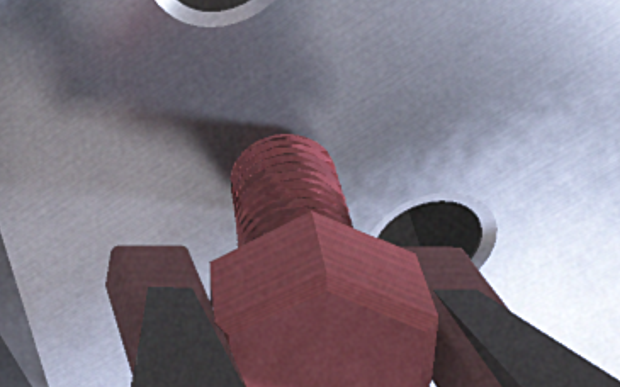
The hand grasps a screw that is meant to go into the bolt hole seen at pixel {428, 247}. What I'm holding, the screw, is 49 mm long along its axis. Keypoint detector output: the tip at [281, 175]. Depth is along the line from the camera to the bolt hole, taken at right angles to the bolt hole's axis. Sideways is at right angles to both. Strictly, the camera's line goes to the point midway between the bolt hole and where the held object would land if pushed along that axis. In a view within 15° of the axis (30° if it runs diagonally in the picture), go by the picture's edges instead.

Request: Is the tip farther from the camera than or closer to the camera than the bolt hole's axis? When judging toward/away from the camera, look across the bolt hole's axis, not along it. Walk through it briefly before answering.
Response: Tip at [281, 175], bolt hole at [428, 247]
Gap along the axis ≈ 1.6 mm
Pushed straight in, it lands at [278, 170]
Its miss has a component of 140.8 px closer to the camera
Scale that way ≈ 4.83 px/mm
Offset = 140.8 / 4.83 = 29.2 mm
=> Closer
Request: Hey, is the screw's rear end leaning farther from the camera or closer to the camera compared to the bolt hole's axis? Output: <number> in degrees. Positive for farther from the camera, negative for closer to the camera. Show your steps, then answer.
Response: Tip at [281, 175]
30 mm back along its center line: [304, 285]
If it were straight, that would be at [349, 288]
The difference has a component of 21.3 px closer to the camera
At about 5.65 px/mm, that's 21.3 / 5.65 = 3.8 mm
Its rear end leans asin(3.8 / 30) = 7° that way, so its tip points farther from the camera
=> -7
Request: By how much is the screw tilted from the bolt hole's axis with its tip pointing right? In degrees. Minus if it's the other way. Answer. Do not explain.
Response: +9
